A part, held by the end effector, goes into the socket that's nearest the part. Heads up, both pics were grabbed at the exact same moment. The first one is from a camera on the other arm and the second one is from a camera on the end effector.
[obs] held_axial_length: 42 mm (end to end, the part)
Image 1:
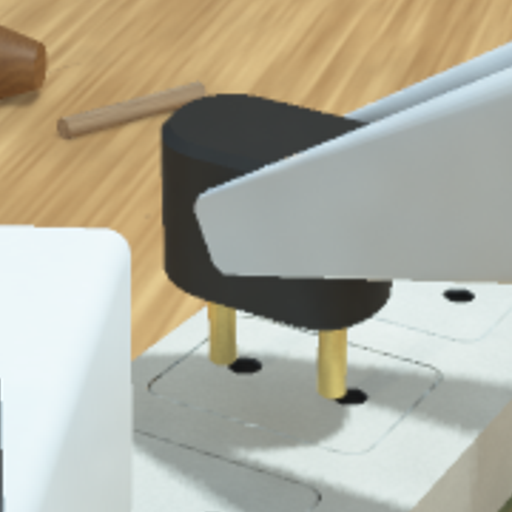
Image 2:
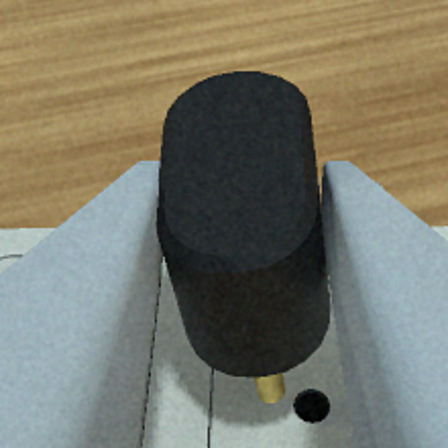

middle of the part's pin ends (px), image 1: (276, 376)
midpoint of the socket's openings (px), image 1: (296, 381)
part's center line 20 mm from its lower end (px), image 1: (277, 265)
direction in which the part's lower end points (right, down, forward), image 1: [-0.02, 0.87, 0.49]
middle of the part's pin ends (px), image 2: (270, 336)
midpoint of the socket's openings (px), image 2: (309, 351)
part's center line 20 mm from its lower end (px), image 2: (255, 258)
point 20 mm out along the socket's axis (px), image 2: (310, 272)
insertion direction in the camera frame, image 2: [0.04, 0.80, 0.60]
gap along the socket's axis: 3.8 mm
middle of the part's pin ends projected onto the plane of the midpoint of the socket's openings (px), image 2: (270, 350)
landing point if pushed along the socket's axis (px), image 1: (275, 397)
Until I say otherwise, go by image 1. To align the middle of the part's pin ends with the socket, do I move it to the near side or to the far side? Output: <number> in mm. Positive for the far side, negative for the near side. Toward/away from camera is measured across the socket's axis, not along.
5.5
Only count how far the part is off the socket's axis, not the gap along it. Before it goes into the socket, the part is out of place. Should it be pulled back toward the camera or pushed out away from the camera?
Pushed out
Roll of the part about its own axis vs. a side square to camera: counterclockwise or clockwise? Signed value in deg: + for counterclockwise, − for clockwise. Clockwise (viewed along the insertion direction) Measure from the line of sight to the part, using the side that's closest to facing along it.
-28
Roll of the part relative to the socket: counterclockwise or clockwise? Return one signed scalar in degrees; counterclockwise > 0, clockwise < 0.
1
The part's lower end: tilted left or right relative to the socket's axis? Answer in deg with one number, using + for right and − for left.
1
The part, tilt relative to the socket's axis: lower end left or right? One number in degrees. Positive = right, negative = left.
1
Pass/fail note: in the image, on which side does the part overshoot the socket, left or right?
Left
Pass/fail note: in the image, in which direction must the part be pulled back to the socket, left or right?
Right
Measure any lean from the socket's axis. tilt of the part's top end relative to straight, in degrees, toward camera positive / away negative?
+5°
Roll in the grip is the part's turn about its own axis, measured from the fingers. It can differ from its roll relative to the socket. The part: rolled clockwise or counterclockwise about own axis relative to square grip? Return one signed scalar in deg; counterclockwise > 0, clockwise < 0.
0
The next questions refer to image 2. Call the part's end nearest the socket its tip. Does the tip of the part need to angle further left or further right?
Further left
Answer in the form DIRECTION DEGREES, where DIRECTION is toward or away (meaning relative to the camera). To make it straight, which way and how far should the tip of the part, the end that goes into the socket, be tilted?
toward 2
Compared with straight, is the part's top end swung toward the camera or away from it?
The top end is swung toward the camera.
